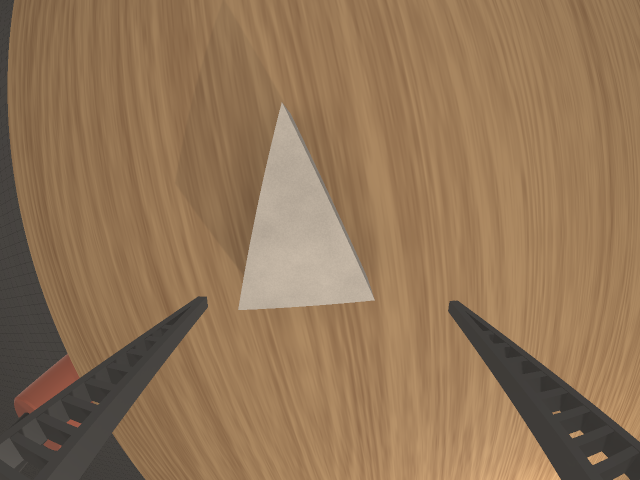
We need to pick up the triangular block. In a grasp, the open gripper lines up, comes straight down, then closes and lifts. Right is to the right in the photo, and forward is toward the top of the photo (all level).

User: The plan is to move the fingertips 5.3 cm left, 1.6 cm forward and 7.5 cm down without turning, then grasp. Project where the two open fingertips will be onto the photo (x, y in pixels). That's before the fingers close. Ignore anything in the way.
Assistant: (171, 226) and (319, 227)

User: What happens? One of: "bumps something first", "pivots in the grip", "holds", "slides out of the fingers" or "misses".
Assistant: bumps something first

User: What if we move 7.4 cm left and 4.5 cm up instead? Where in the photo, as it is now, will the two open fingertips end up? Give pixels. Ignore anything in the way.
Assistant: (5, 328) and (219, 378)

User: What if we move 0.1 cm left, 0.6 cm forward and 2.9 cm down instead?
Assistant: (226, 264) and (428, 268)
